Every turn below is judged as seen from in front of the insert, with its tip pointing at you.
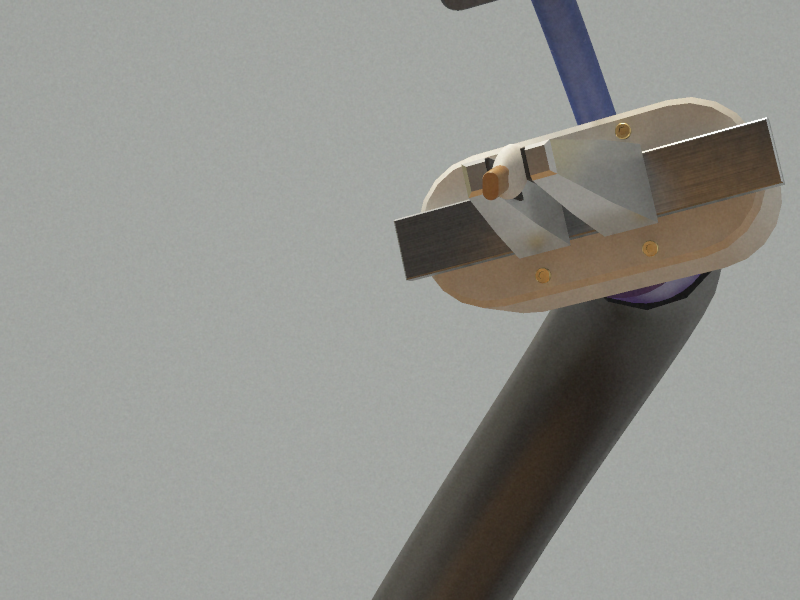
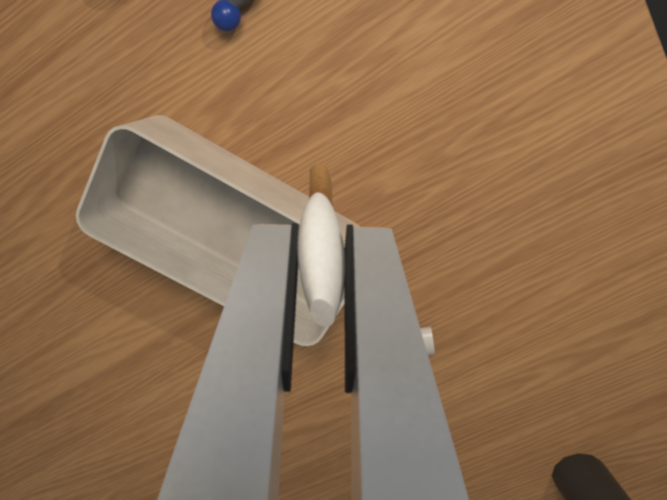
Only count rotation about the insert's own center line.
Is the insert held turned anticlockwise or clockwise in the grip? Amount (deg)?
16.5° clockwise
